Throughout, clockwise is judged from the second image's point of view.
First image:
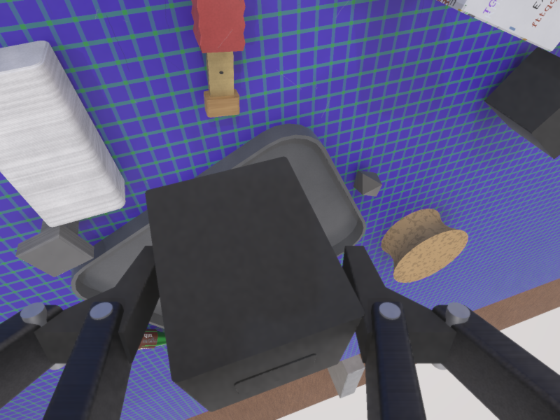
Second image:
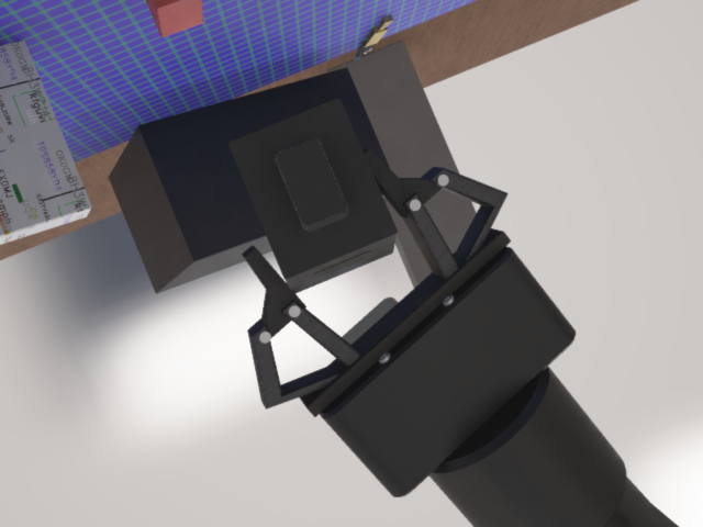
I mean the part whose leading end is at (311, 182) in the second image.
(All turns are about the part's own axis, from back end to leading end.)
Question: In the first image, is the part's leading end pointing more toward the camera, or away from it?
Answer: away
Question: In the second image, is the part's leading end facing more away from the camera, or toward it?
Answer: toward
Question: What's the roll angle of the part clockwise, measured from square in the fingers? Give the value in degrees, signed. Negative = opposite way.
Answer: 19
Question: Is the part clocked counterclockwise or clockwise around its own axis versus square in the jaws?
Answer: clockwise
